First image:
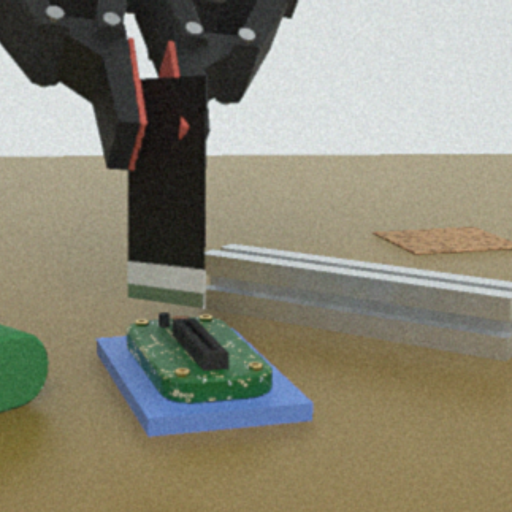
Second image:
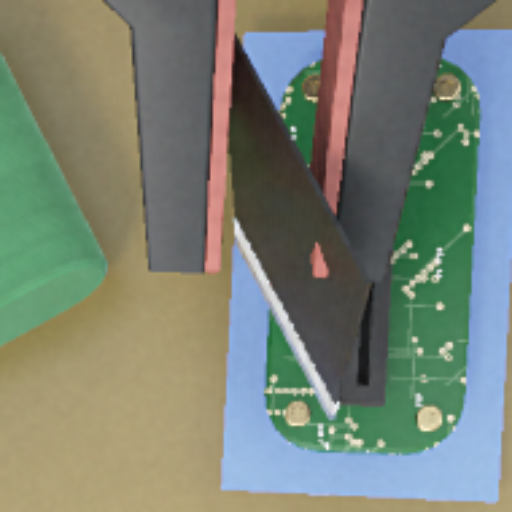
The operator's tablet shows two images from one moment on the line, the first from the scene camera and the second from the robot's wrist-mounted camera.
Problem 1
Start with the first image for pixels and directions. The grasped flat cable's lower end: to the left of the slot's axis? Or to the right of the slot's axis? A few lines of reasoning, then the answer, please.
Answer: Tip at x=165, y=302, slot at x=198, y=334
Gap along the axis ≈ 12.2 mm
Pushed straight in, it lands at x=165, y=346
Its miss has a component of 33.2 px to the left
Scale that way ≈ 3.62 px/mm
Offset = 33.2 / 3.62 = 9.2 mm
Final answer: Left
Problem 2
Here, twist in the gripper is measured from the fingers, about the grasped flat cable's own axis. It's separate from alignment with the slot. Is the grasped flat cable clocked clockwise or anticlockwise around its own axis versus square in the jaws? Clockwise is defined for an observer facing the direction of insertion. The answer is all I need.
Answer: Anticlockwise
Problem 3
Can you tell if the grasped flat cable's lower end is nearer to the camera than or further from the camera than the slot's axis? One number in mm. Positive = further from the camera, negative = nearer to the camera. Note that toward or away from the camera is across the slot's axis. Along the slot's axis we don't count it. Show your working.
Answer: The first image: tip at x=165, y=302, slot at x=198, y=334
The second image: tip at x=284, y=329, slot at x=367, y=285
Let g be the gap along the axis, d the offset away from the first image's camera, and s the offset to the right in the first image
s ≈ -9.1 mm
In the first image it looks 8.5 mm out along the axis: 0.96 g + 0.28 d = 8.5
In the second image it looks -7.8 mm out along the axis: 0.21 g + 0.97 d - 0.12 s = -7.8
Solving: g = 12.3 mm, d = -11.8 mm
Final answer: -11.8
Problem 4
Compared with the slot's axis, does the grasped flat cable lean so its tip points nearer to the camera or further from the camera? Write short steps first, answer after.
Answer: If it were straight, the grasped flat cable would be seen about 75° from end-on
It's seen about 82° from end-on
Its upper end leans 82 - 75 = 7° further from the camera, so its tip points nearer to the camera
Final answer: Nearer
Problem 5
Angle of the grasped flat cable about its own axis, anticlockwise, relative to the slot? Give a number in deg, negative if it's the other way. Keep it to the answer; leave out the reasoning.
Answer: 30
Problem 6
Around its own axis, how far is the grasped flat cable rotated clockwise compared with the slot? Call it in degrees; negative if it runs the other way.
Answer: -30
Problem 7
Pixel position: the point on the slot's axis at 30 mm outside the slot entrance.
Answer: x=198, y=228
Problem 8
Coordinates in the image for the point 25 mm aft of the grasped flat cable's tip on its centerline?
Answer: x=165, y=208
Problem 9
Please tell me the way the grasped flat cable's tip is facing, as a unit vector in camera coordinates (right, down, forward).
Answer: [-0.01, 0.98, 0.20]
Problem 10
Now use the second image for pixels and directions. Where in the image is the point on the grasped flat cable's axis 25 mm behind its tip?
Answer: x=287, y=270
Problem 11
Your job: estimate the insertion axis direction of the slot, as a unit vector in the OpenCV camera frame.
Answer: [0.14, -0.01, 0.99]
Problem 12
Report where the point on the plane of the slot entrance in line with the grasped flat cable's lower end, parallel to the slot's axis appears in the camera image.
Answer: x=287, y=343
